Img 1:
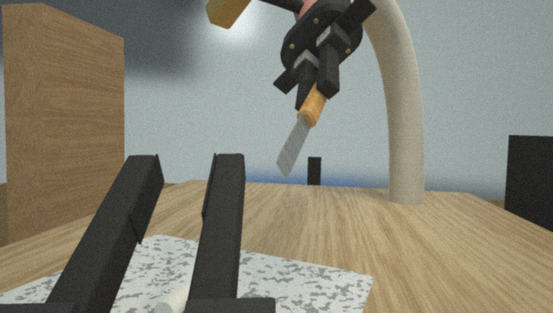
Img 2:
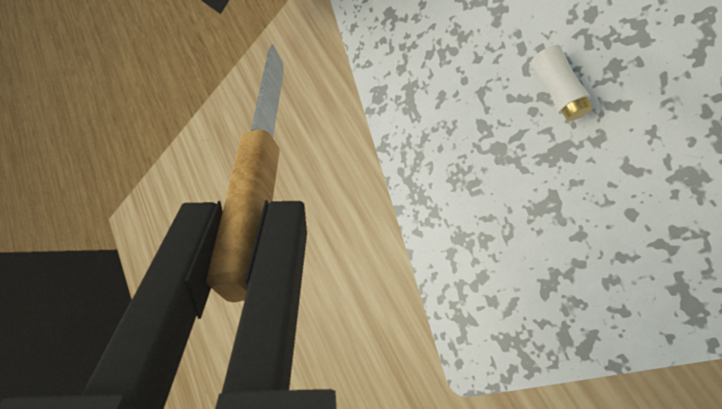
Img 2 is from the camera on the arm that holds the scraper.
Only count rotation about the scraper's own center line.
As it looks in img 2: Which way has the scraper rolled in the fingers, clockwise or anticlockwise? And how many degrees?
19° anticlockwise
